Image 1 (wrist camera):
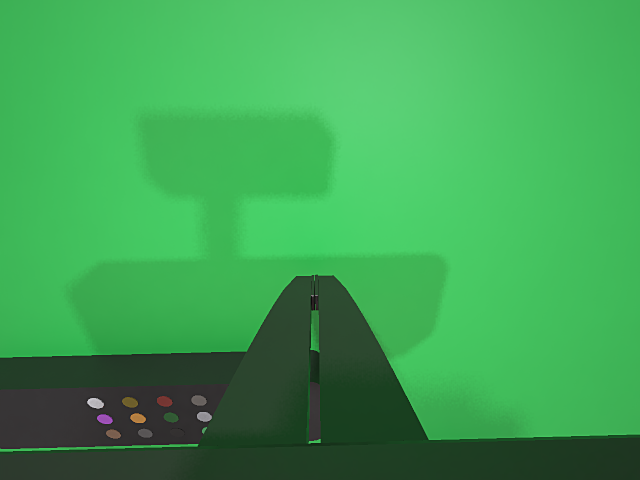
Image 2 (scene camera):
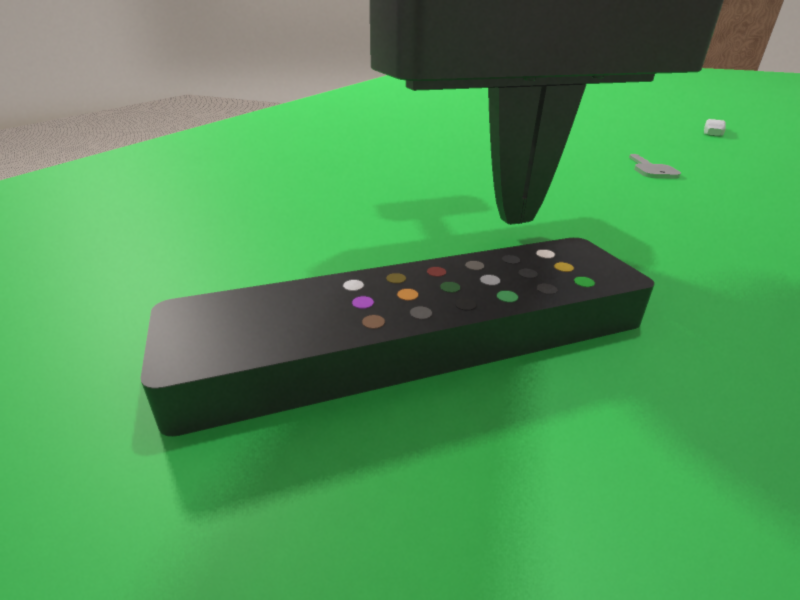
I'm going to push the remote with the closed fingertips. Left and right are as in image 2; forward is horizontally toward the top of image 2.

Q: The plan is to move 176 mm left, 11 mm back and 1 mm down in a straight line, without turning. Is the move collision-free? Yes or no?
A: Yes
